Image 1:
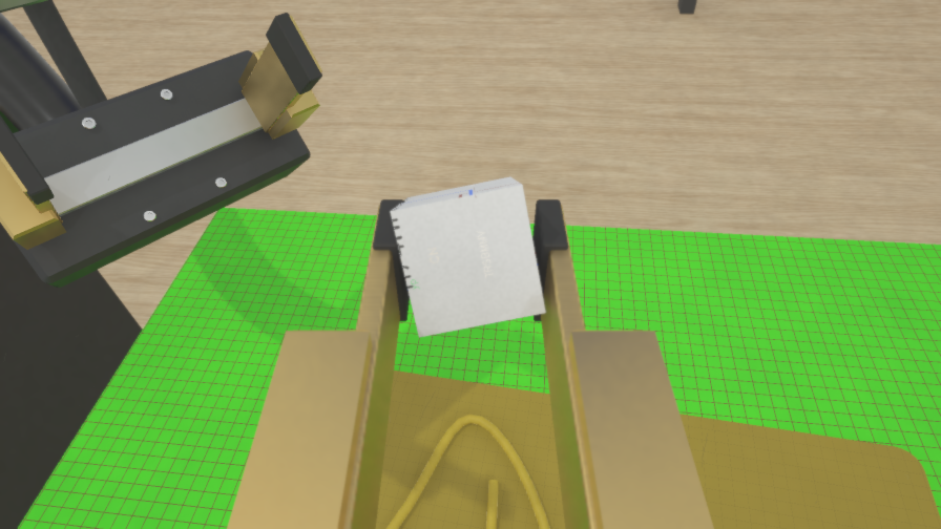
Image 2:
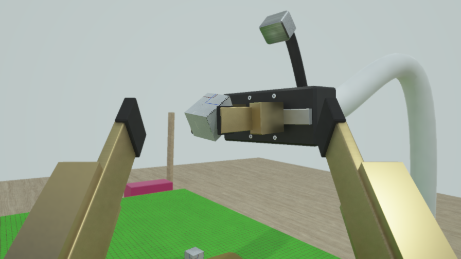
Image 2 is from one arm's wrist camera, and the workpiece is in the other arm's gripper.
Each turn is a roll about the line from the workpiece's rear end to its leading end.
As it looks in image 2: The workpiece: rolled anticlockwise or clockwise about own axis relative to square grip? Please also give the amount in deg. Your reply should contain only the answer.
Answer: clockwise, 11 degrees
